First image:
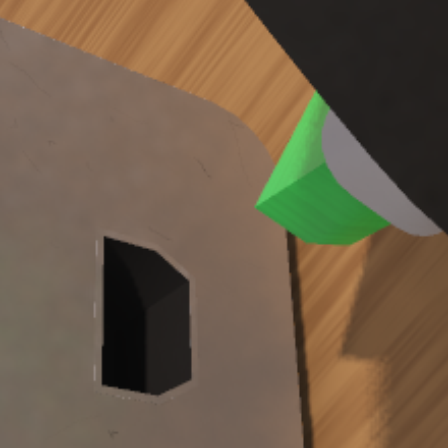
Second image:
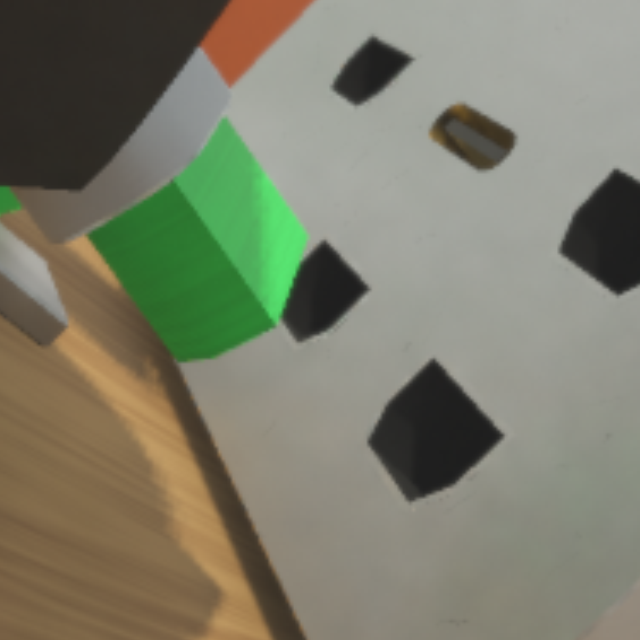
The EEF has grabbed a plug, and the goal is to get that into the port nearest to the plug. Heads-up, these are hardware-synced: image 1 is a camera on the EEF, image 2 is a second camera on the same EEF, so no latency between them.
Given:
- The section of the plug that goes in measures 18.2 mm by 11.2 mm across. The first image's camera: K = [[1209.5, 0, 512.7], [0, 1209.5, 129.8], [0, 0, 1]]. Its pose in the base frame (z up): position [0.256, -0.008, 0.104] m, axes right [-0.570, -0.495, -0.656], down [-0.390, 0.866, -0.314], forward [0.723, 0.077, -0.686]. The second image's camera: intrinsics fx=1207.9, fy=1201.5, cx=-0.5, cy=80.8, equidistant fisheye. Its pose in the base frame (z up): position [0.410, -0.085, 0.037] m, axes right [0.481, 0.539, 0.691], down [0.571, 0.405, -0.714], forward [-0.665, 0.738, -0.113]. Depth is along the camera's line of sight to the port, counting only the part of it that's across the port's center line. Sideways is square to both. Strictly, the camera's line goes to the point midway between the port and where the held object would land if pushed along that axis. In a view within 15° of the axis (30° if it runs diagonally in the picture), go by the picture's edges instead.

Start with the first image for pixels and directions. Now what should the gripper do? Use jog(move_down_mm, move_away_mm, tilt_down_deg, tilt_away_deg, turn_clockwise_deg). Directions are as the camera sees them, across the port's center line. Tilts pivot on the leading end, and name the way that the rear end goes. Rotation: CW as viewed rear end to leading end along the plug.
jog(2.1, -5.3, -2, 15, -23)
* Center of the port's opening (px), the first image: (147, 318)
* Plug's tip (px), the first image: (329, 171)
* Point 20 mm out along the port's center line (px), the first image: (255, 245)
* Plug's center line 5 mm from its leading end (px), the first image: (353, 156)
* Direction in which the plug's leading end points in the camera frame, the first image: [-0.63, 0.35, 0.70]
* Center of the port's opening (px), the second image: (427, 433)
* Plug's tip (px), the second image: (245, 306)
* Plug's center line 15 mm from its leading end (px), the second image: (152, 176)
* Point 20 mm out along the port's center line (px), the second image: (314, 326)
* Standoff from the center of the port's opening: 30 mm
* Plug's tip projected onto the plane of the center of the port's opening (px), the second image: (428, 473)
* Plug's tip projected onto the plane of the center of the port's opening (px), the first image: (165, 284)
